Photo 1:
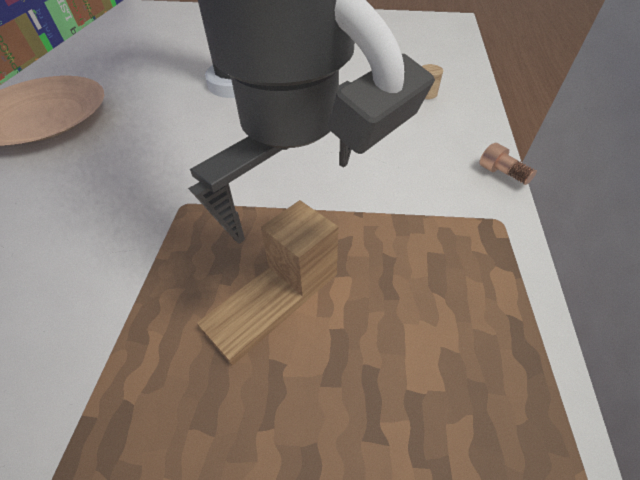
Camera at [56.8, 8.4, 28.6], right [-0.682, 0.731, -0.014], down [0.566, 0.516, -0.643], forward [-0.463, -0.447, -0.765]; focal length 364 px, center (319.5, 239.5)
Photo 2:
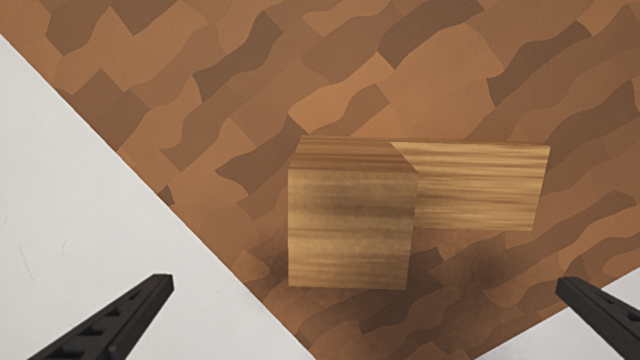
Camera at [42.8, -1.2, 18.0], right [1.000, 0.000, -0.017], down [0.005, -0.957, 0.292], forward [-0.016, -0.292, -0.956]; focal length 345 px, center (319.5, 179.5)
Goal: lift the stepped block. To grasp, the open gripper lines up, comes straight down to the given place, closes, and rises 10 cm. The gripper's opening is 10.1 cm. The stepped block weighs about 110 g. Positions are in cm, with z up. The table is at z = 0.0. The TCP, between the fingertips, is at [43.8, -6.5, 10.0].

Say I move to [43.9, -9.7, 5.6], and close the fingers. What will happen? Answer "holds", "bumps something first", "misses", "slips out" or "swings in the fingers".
misses
